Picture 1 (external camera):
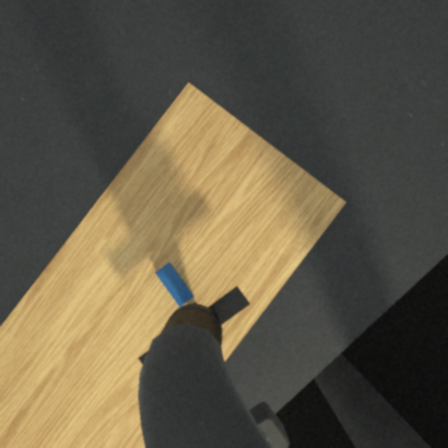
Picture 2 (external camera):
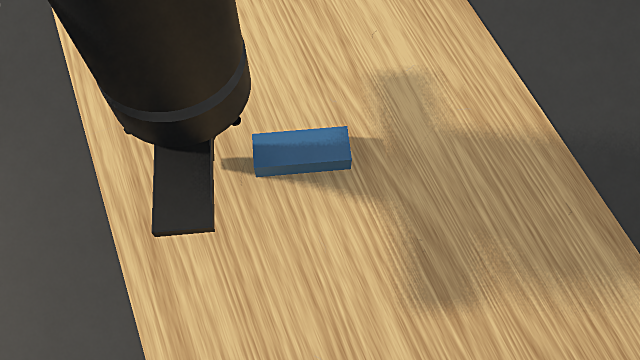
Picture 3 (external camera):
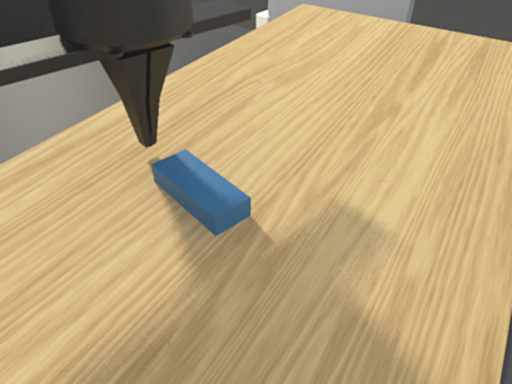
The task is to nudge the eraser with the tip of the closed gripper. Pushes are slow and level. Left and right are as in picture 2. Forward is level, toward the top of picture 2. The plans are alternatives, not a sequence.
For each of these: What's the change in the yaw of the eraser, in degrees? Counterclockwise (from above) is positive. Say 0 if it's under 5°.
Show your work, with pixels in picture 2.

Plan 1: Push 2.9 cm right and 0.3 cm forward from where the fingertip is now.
Center of mass: [301, 151]
Path: [207, 156] to [262, 152]
Looking along the push, its line passes 0.2 cm left of the center of mass.
That leaves almost no lever to turn it.
Answer: 0

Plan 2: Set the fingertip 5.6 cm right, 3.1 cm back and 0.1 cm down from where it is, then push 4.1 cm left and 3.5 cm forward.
Center of mass: [301, 151]
Path: [313, 212] to [236, 151]
Looking along the push, its line passes 2.2 cm left of the center of mass.
Pushing on the left turns it clockwise.
Answer: -23
